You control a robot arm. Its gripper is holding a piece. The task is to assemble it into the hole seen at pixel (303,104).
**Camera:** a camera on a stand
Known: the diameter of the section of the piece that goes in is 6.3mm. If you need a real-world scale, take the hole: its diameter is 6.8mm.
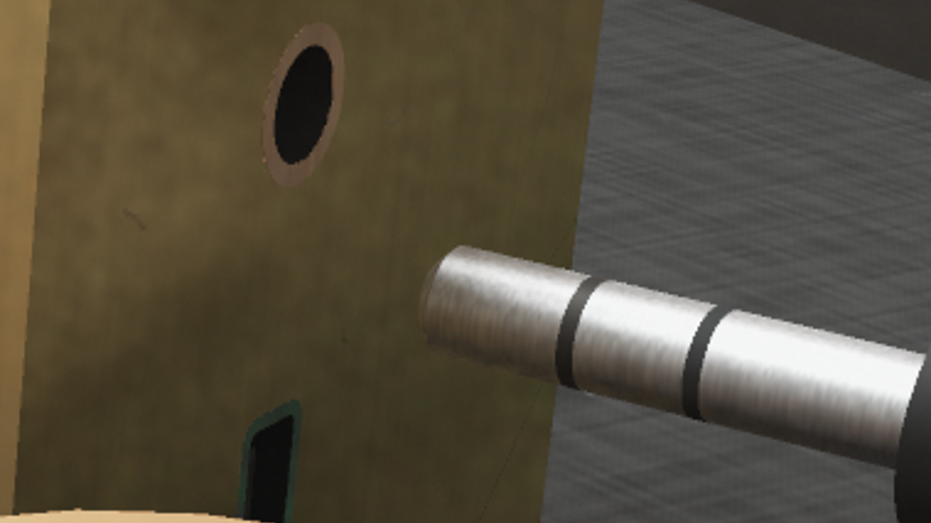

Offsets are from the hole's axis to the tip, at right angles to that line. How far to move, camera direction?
8.9 mm toward the camera.
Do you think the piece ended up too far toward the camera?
No
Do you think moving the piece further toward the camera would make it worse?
No
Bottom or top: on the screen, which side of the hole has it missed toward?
bottom
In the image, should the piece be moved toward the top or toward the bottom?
Top
